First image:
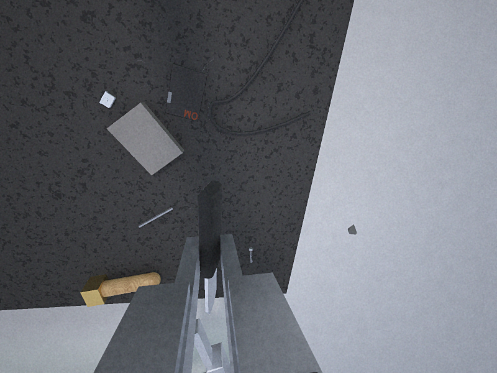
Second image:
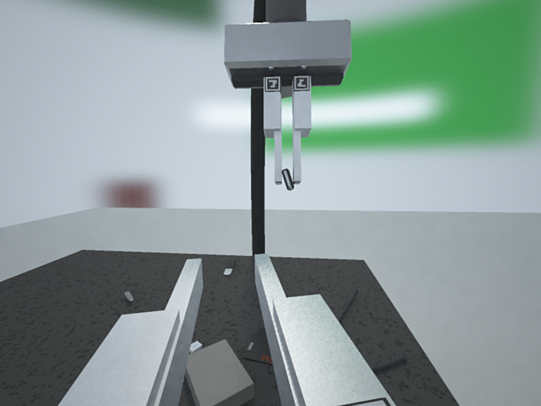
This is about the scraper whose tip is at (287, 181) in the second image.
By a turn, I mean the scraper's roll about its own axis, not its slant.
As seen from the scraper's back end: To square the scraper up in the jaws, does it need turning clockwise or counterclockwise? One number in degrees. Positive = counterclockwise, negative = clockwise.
+18
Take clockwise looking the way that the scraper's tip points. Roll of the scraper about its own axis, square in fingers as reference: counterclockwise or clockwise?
clockwise
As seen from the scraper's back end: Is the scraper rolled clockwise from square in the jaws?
yes
